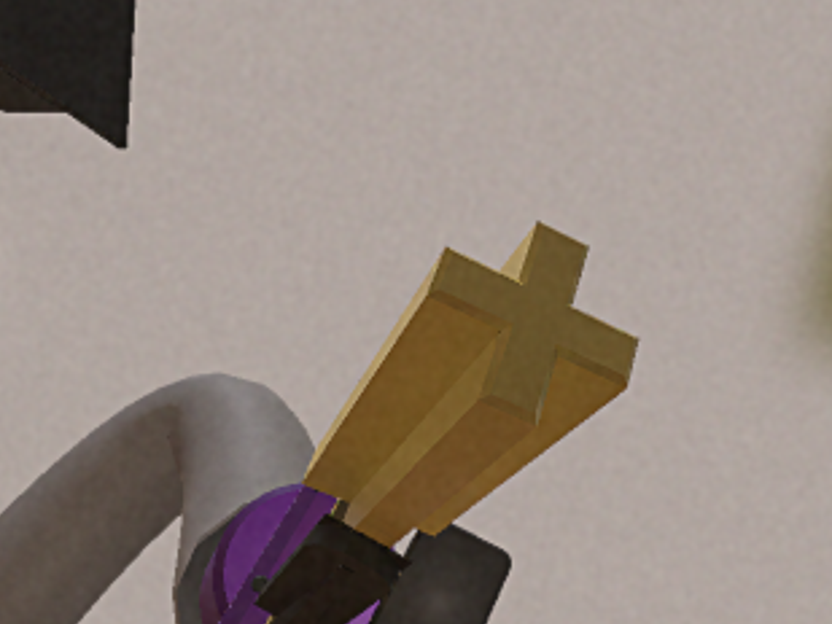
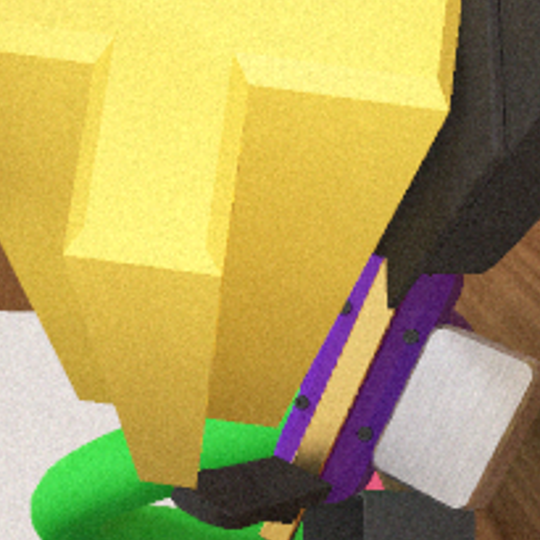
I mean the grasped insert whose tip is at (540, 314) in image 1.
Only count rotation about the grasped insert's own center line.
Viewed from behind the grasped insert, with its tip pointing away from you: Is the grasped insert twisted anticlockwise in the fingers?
No
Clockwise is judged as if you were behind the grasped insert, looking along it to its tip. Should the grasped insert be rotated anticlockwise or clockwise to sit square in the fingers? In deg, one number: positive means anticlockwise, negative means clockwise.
8
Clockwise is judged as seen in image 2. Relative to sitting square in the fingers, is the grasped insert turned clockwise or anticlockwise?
Clockwise
